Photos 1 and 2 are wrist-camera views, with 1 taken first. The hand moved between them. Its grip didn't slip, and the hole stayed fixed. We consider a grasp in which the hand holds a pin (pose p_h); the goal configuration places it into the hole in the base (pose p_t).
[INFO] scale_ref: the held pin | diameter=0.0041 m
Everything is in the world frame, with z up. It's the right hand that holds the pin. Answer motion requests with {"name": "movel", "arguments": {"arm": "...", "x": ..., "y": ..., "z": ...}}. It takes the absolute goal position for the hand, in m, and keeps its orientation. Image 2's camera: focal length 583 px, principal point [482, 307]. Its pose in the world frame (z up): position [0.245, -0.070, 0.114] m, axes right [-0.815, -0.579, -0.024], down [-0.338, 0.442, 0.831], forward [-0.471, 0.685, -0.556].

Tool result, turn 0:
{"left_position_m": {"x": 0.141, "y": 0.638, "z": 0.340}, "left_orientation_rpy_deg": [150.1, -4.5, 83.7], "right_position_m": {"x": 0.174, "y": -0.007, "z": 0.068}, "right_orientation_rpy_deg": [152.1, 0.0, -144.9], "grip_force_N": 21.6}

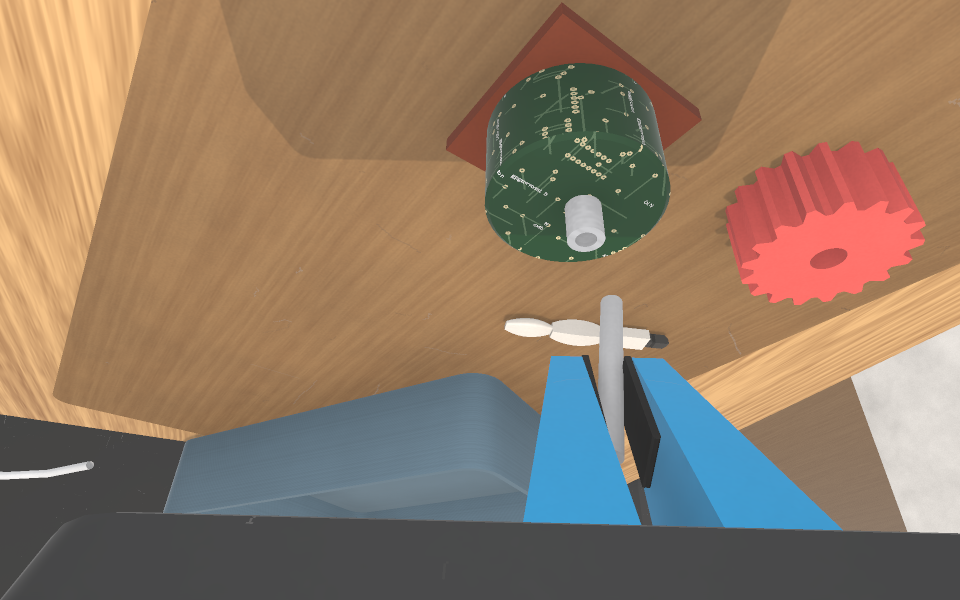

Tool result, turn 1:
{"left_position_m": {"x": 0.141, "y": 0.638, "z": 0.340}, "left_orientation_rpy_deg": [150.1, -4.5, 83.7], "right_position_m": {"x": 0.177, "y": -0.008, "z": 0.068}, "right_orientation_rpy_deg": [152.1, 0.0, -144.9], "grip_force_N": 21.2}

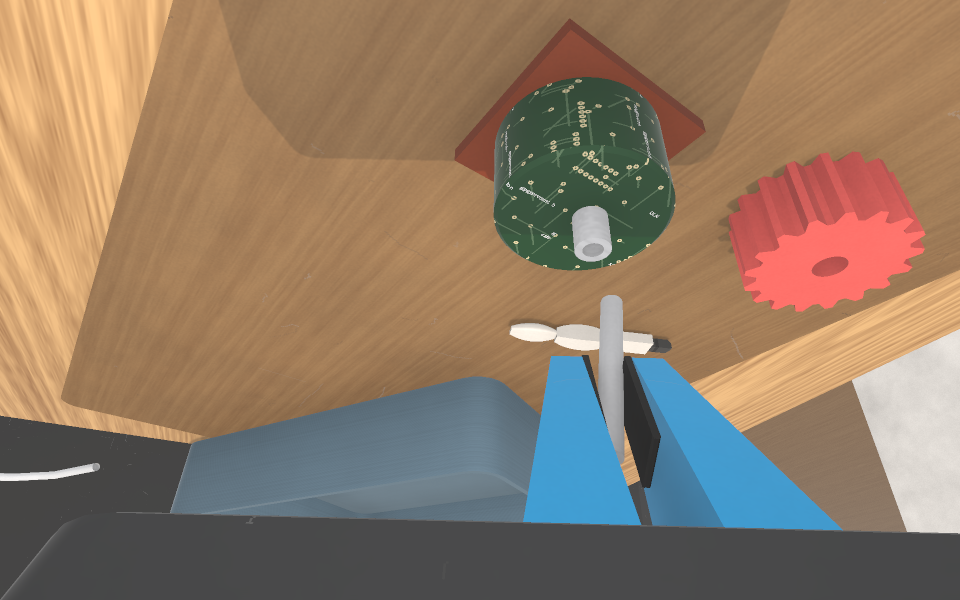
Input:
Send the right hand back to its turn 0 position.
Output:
{"name": "movel", "arguments": {"arm": "right", "x": 0.174, "y": -0.007, "z": 0.068}}
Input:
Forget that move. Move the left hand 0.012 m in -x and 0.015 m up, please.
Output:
{"name": "movel", "arguments": {"arm": "left", "x": 0.129, "y": 0.638, "z": 0.355}}
